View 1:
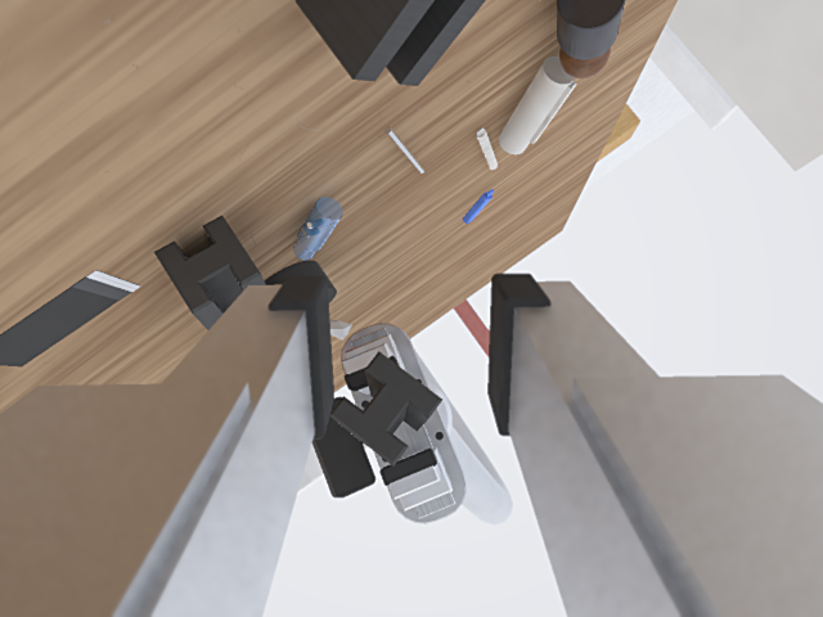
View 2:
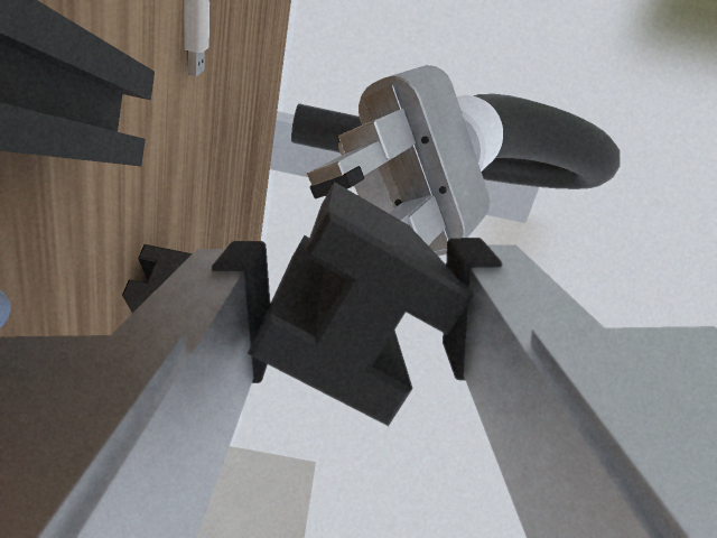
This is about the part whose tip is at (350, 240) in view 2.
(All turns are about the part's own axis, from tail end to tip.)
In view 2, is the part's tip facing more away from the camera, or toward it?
away
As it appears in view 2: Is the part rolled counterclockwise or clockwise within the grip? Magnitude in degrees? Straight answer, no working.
clockwise, 31°
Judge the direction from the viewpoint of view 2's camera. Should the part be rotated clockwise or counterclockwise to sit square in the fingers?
counterclockwise
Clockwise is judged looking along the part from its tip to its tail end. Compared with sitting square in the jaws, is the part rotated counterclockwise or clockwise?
counterclockwise
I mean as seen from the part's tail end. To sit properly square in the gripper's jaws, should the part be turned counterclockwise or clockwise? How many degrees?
counterclockwise, 31°
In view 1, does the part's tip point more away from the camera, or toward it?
toward
